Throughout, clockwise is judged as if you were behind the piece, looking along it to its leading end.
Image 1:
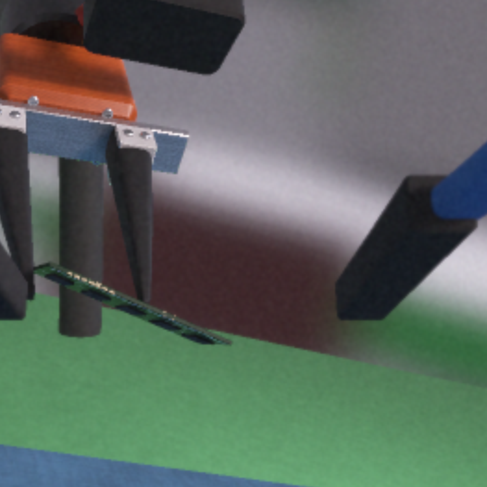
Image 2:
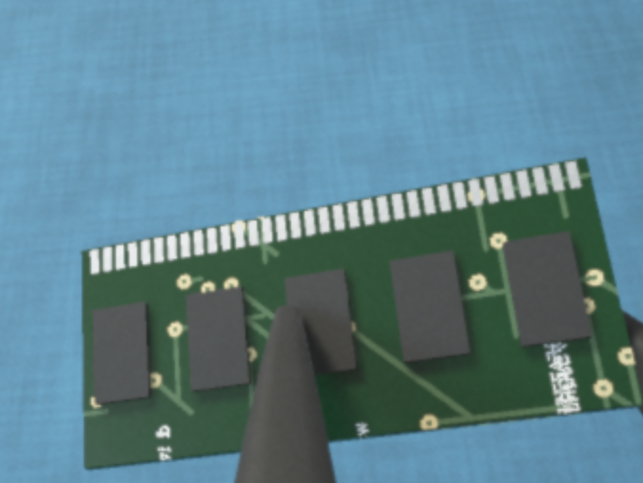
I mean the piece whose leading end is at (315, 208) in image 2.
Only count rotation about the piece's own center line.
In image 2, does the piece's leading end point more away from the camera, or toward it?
away
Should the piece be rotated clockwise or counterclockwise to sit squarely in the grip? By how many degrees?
18 degrees clockwise
